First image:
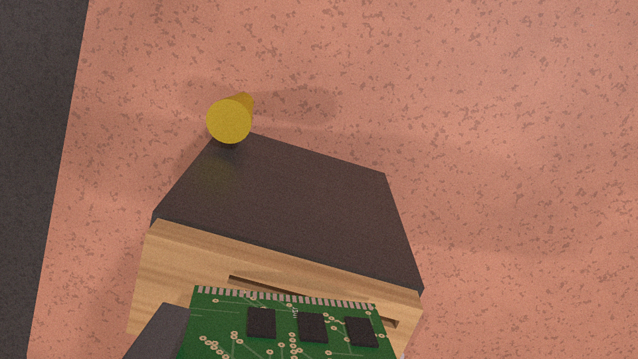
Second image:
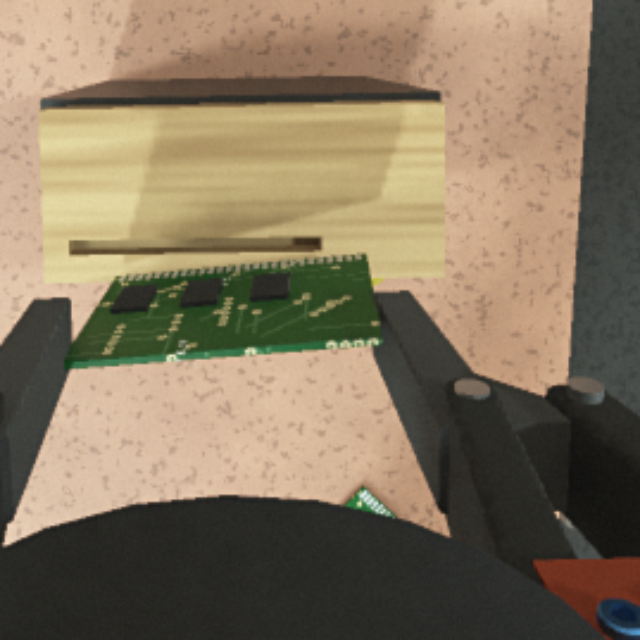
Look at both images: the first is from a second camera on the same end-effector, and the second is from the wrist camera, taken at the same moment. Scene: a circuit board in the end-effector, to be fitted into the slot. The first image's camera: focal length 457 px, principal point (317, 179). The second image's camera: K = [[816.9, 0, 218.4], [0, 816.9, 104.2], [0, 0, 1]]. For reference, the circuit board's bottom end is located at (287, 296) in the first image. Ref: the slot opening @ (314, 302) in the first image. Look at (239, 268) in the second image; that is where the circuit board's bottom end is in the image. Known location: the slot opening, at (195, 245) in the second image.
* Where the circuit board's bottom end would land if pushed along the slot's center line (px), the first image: (288, 285)
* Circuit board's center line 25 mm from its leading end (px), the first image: (292, 350)
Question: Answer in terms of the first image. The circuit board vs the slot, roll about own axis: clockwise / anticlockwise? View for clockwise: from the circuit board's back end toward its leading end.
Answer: Anticlockwise
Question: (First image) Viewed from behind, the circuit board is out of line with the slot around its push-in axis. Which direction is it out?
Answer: Counterclockwise
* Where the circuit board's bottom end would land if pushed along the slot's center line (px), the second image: (238, 261)
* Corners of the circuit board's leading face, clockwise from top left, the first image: (197, 284), (372, 303), (371, 307), (197, 289)
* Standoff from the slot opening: 5.9 mm
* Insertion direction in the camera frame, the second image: [0.01, -0.07, 1.00]
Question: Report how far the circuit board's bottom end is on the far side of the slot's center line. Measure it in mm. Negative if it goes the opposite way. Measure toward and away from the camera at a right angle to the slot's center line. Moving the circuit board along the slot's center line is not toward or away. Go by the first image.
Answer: -5.8
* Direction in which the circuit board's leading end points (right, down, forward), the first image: [-0.11, -0.32, 0.94]
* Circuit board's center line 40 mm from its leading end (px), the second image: (218, 349)
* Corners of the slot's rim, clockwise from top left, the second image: (68, 240), (322, 236), (322, 251), (68, 255)
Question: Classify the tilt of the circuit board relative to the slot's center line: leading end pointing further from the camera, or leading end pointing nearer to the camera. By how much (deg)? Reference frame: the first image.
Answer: Further, 3 degrees
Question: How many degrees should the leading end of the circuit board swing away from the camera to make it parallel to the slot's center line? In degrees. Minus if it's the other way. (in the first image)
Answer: -3
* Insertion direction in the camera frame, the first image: [0.01, -0.37, 0.93]
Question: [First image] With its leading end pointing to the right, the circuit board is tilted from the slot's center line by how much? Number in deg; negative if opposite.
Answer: -7
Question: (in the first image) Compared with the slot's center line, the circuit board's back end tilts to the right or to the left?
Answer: Right
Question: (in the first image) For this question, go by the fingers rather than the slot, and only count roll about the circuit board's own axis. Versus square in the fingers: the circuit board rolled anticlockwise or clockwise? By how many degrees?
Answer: Anticlockwise, 7 degrees
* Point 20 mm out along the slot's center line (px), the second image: (191, 269)
